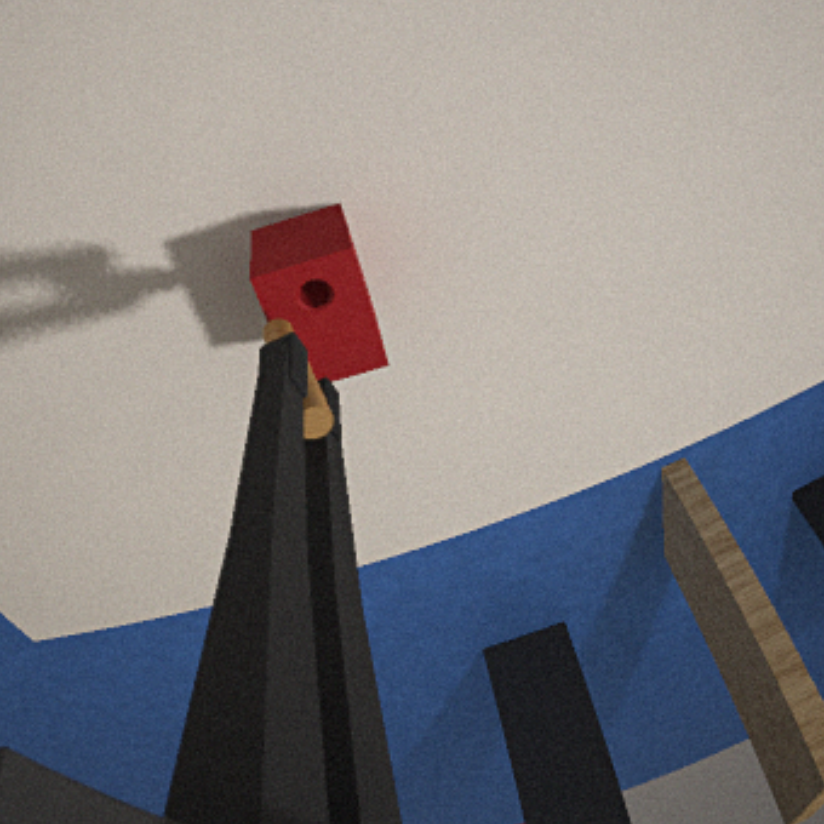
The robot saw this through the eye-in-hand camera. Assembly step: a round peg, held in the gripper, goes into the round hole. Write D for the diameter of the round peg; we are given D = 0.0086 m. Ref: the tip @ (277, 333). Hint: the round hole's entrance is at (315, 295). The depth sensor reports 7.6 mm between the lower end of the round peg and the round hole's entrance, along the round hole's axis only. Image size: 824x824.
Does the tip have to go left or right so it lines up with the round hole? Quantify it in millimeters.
11.2 mm right
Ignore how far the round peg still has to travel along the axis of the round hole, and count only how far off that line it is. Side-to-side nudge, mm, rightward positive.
11.2 mm
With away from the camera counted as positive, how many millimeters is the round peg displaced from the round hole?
6.5 mm
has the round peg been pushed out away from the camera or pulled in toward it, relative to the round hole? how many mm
pushed out away from the camera, 6.5 mm
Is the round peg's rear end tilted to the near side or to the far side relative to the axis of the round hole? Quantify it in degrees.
6.2° to the near side
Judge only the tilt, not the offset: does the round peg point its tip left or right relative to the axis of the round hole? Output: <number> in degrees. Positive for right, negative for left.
-9.6
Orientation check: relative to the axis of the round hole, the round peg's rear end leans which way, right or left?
Right
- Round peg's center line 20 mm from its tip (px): (292, 368)
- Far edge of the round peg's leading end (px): (279, 346)
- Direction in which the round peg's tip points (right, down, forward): [-0.21, -0.39, 0.90]
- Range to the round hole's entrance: 19.6 cm
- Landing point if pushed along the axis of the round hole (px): (277, 318)
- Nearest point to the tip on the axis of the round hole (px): (317, 309)
